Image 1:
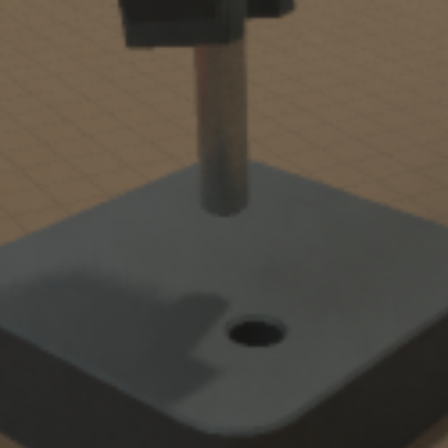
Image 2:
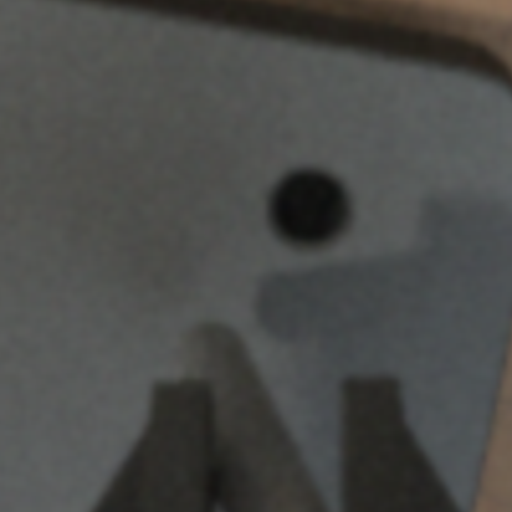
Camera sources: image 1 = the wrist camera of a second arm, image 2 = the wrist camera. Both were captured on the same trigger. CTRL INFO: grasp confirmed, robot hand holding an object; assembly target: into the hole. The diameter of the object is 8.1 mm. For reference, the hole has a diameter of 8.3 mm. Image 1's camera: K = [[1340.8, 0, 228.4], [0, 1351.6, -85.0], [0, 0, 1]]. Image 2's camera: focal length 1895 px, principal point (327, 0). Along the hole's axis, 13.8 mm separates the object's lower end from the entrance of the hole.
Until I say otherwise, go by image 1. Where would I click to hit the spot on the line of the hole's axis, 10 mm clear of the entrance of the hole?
(257, 269)
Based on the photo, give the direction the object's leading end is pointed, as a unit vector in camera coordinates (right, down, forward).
[0.03, 0.93, 0.38]
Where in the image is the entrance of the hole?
(255, 329)
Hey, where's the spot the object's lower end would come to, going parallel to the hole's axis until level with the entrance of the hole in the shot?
(223, 282)
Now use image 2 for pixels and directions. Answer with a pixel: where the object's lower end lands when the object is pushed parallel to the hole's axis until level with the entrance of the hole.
(215, 314)
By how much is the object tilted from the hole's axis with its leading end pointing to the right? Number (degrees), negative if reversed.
-10
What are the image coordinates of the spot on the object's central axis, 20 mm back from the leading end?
(236, 422)
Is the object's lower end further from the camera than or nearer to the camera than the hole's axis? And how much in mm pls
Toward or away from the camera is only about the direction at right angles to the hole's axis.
13 mm further
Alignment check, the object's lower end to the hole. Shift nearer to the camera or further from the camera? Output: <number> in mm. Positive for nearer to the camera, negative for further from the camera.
13
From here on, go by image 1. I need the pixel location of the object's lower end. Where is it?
(224, 203)
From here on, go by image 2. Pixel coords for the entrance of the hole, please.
(310, 209)
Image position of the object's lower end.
(209, 358)
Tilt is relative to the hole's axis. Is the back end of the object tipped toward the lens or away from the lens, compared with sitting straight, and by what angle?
Toward the lens, 4°
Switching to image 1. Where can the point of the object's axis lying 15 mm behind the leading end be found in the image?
(222, 122)
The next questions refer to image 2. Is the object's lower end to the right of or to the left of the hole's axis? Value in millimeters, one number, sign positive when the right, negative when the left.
-10
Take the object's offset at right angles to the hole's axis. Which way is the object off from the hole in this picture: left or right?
left
